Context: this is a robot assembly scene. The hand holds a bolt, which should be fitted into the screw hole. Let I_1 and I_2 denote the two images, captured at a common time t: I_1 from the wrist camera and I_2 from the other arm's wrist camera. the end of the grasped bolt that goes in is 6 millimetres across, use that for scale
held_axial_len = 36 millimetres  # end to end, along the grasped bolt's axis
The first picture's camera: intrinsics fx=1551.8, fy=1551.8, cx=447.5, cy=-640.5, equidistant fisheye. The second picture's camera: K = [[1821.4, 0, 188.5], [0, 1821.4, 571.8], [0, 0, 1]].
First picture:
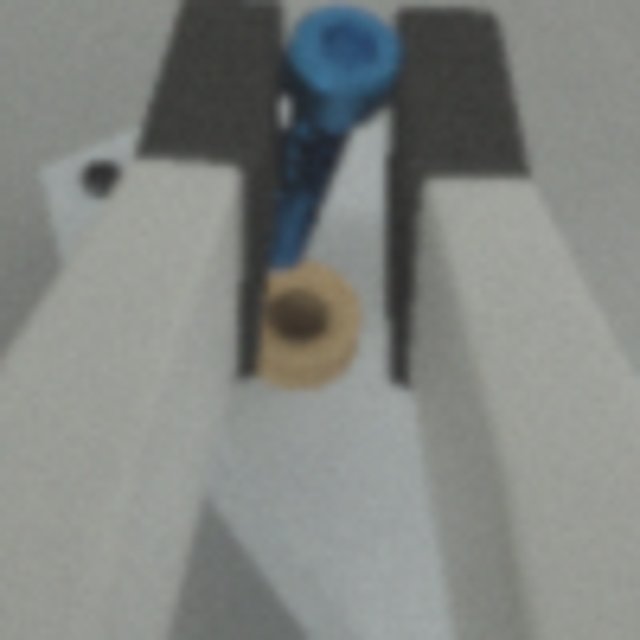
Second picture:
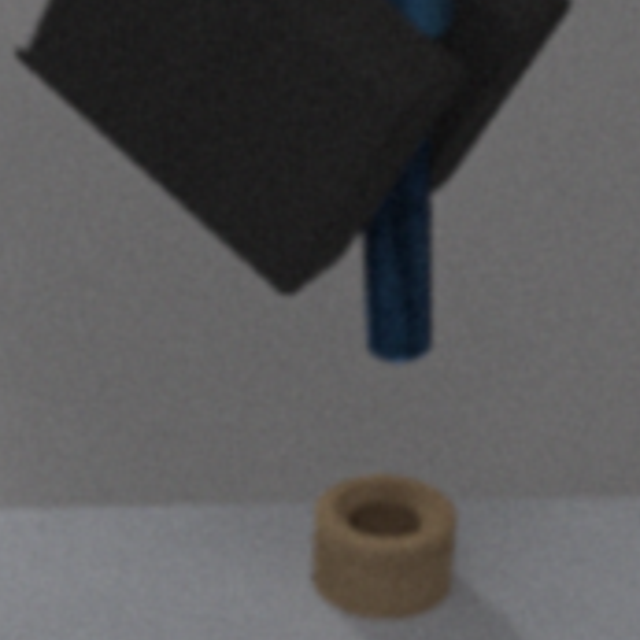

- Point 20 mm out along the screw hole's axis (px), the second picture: [398, 311]
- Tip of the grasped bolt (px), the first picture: [274, 248]
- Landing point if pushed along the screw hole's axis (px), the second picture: [389, 494]
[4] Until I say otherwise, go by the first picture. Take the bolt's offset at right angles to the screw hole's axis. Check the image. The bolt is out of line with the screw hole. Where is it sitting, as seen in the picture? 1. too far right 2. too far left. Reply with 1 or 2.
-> 2
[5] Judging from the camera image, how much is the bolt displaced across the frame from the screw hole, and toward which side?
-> 2.4 mm toward the left
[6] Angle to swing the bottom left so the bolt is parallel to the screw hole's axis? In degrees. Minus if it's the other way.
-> -9
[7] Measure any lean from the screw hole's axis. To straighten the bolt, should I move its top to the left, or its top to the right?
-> Top to the left
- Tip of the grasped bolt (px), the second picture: [399, 345]
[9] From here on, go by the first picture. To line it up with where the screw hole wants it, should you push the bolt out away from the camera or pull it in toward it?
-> Push out
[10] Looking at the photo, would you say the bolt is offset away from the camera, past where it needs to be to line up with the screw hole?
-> No
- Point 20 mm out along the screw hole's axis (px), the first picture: [300, 220]
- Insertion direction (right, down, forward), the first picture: [-0.08, 0.88, 0.47]
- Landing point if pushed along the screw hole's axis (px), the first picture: [275, 315]
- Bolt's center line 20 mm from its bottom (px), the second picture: [394, 141]
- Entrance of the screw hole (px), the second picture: [385, 509]
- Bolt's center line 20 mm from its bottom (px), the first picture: [311, 147]
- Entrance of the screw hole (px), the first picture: [299, 309]
